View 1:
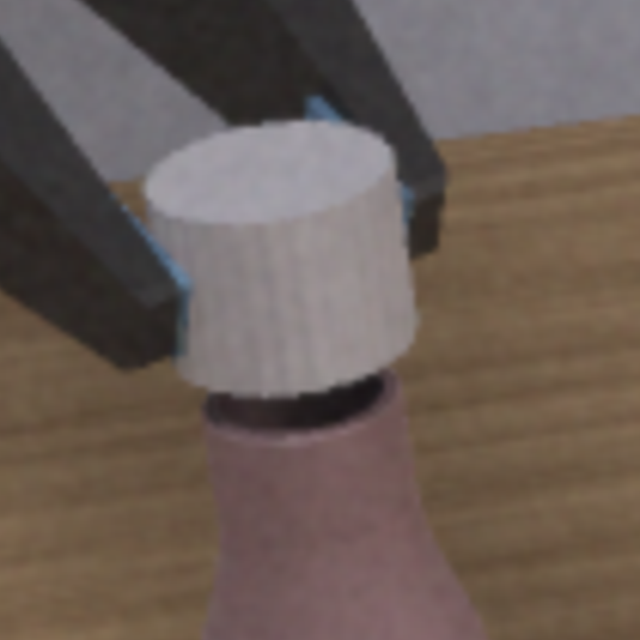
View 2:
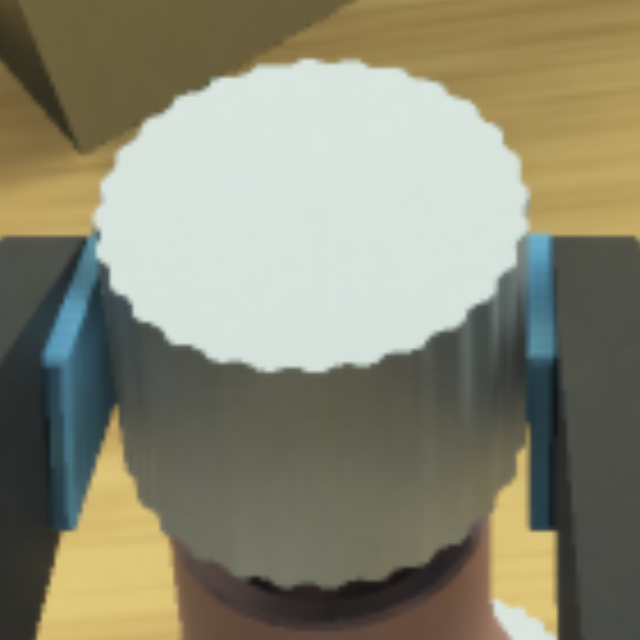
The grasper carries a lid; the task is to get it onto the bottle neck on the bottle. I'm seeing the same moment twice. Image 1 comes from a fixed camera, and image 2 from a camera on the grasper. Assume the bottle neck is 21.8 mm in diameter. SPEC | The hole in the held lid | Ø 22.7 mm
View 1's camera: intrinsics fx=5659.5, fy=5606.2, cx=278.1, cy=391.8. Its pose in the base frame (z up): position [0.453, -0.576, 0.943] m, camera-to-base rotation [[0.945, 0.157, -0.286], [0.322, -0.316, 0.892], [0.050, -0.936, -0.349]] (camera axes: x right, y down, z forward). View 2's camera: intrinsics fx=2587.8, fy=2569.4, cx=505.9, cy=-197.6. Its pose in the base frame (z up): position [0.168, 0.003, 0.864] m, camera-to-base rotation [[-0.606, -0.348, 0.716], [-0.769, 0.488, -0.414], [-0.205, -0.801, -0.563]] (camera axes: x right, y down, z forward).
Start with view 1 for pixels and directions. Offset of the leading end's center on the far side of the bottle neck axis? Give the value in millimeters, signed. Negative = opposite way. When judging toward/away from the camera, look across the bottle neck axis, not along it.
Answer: -0.4
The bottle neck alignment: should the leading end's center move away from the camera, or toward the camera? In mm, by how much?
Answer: Away, 0.4 mm
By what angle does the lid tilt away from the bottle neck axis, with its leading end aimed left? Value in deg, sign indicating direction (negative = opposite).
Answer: 0
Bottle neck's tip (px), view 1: (300, 395)
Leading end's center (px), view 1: (294, 341)
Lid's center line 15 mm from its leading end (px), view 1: (274, 214)
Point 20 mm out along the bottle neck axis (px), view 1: (275, 227)
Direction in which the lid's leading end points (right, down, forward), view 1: [0.14, 0.89, 0.43]
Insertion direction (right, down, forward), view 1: [0.14, 0.89, 0.43]
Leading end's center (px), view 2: (325, 419)
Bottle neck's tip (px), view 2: (329, 489)
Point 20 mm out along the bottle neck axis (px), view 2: (316, 284)
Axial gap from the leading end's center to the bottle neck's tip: 6.6 mm
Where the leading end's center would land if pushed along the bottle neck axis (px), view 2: (329, 484)
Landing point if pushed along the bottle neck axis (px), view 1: (302, 396)
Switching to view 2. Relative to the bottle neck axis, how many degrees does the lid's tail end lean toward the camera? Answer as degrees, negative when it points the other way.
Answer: 0
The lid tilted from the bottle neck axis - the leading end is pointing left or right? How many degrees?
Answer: 0 degrees
